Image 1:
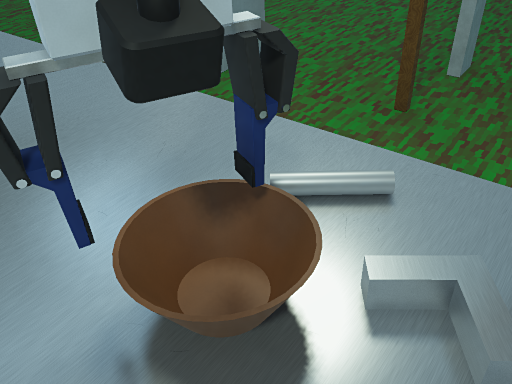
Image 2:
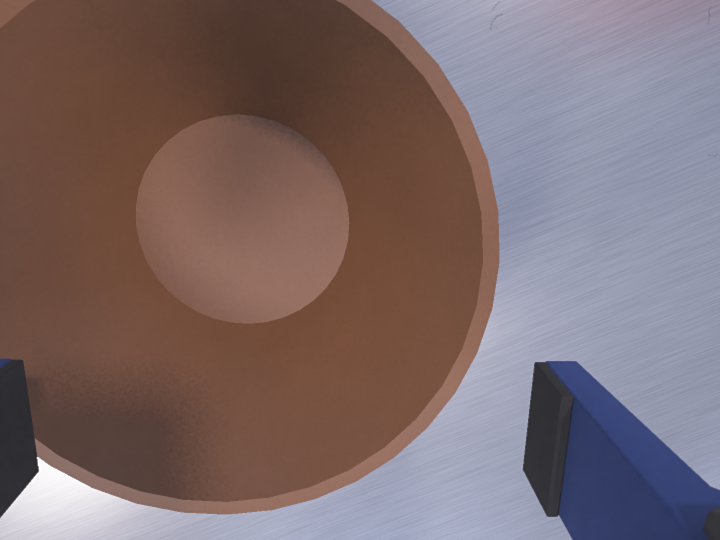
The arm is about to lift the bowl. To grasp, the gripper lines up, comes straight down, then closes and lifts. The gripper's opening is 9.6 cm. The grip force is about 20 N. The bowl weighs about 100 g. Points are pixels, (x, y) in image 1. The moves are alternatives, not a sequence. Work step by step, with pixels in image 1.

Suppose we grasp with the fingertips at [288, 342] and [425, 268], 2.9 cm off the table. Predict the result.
Way in: a finger hits the bowl at [275, 301].
Answer: A finger hits the bowl on the way in.

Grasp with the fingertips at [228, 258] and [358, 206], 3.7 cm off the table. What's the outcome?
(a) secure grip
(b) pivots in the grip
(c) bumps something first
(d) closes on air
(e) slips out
Way in: clear.
The fingers overlap it by 1.1 cm from their tips.
Width at the pads: 1.4 cm
Once gripped, the pads press on it about 20° from head-on.
Weight: about 100 g
Center of mass: [221, 270], 5.5 cm horizontally from the middle of where it's gripped
That's more twist than the pads can resist.
Answer: b
